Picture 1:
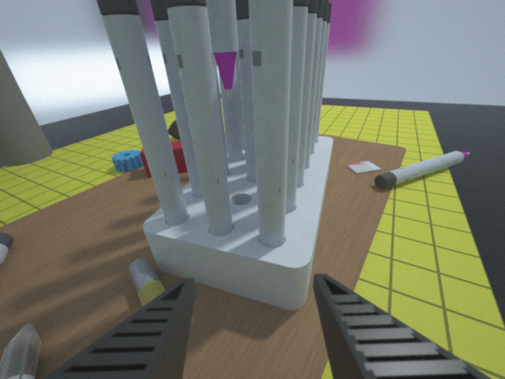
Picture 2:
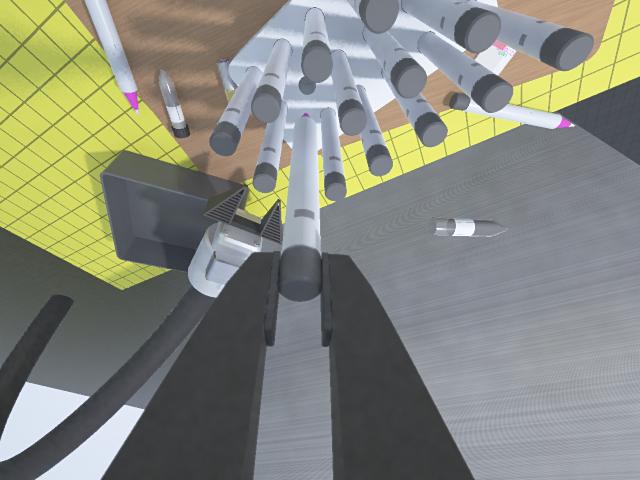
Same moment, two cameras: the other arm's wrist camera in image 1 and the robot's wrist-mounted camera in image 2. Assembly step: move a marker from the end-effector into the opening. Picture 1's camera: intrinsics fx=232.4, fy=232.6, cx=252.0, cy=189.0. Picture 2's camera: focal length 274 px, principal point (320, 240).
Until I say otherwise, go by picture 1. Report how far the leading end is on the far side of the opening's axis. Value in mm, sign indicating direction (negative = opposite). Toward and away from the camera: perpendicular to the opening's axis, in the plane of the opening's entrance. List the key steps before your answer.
Picture 1: leading end at (229, 100), opening at (241, 199)
Picture 2: leading end at (306, 112), opening at (307, 85)
Let g be the gap along the axis, d the offset away from picture 1's camera, and s the offset to the right in picture 1
s ≈ -1.6 mm
In picture 1 it looks 59.1 mm out along the axis: 0.83 g + 0.56 d = 59.1
In picture 2 it looks 17.0 mm out along the axis: 0.29 g - 0.87 d + 0.4 s = 17.0
Solving: g = 69.3 mm, d = 2.8 mm
Final answer: 2.8

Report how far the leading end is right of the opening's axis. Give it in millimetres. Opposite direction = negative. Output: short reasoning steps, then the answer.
Leading end at (229, 100), opening at (241, 199)
Gap along the axis ≈ 69.2 mm
Pushed straight in, it lands at (238, 197)
Its miss has a component of 2.1 px left
Scale that way ≈ 1.34 px/mm
Offset = 2.1 / 1.34 = 1.6 mm
Final answer: -1.6

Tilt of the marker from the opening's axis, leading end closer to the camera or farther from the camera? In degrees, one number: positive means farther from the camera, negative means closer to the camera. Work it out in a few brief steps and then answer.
If it were straight, the marker would be seen about 80° from end-on
It's seen about 80° from end-on
Its back end leans 80 - 80 = 0°
Final answer: 0

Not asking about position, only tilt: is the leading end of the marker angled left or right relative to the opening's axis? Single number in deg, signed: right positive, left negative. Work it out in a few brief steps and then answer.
Leading end at (229, 100)
30 mm back along its center line: (223, 40)
If it were straight, that would be at (223, 40)
The difference has a component of 0.0 px right
At about 1.91 px/mm, that's 0.0 / 1.91 = 0.0 mm
Its back end leans asin(0.0 / 30) = 0° that way
Final answer: 0

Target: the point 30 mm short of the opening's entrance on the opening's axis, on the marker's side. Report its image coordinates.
(237, 162)

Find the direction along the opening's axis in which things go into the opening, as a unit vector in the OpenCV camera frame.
[0.05, 0.85, 0.53]

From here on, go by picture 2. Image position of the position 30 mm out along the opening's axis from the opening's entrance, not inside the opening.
(306, 97)

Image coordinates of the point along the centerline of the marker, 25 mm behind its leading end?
(305, 128)

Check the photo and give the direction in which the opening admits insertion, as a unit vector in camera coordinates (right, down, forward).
[-0.02, -0.72, 0.69]

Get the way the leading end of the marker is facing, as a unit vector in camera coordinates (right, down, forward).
[-0.02, -0.72, 0.69]

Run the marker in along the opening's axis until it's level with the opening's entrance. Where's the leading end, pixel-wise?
(307, 81)
